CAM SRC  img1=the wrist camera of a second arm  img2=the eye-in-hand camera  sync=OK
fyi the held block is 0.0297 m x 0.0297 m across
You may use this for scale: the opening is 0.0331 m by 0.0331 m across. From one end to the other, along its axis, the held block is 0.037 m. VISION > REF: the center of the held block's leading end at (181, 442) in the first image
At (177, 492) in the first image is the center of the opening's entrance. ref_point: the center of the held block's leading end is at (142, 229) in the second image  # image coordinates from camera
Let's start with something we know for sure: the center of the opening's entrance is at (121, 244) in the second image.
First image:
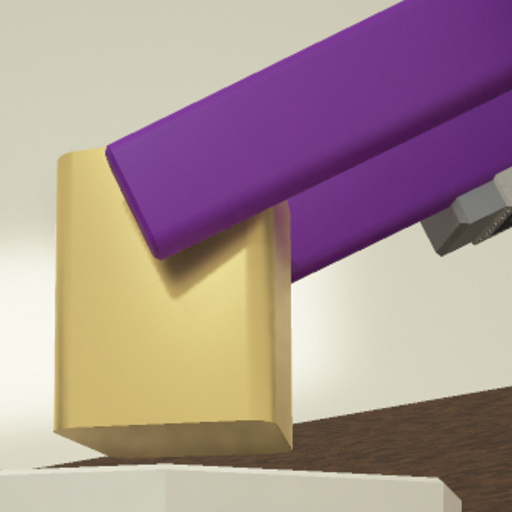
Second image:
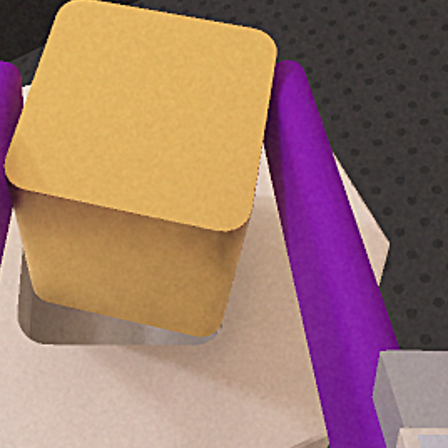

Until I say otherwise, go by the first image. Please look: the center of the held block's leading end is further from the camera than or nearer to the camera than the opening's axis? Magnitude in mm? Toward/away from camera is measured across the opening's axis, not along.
Further, 3.5 mm
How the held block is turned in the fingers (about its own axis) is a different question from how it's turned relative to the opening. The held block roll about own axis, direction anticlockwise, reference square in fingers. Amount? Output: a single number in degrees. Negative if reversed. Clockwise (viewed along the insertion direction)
-12.5
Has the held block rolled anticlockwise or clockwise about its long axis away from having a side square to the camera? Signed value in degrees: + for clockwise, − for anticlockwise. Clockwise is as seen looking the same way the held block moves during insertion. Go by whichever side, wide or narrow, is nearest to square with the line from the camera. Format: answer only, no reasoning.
12.9
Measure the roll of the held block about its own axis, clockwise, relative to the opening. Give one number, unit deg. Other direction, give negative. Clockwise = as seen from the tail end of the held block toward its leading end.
12.5
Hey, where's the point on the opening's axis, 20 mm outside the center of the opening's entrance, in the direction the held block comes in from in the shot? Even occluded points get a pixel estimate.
(178, 350)
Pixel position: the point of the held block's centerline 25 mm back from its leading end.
(181, 272)
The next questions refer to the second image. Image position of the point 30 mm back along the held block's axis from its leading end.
(145, 132)
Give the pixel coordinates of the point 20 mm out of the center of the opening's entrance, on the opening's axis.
(118, 190)
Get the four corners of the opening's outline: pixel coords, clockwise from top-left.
(30, 157), (215, 157), (226, 345), (14, 344)
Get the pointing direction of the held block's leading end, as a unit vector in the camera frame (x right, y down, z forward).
[0.01, 0.59, 0.80]
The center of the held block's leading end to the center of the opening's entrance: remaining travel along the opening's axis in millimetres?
7.5 mm
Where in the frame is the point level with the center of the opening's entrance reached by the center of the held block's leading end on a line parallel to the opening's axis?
(142, 247)
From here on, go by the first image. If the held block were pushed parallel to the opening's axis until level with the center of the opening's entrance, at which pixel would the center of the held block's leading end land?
(180, 494)
